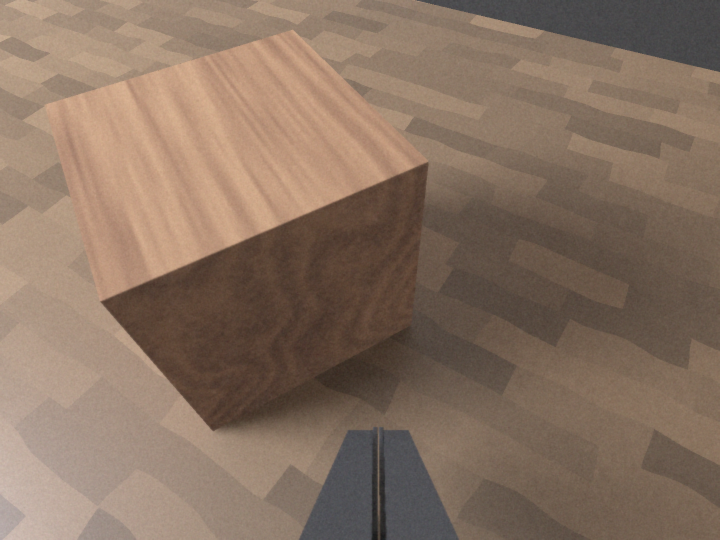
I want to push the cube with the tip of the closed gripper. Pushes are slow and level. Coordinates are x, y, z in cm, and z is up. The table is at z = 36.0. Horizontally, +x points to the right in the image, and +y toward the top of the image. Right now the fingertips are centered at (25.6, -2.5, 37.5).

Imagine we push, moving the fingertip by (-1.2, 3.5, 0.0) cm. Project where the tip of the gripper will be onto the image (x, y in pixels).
(323, 298)

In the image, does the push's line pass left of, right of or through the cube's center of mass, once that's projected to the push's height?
Right of it

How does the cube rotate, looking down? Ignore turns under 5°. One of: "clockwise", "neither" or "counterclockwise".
counterclockwise
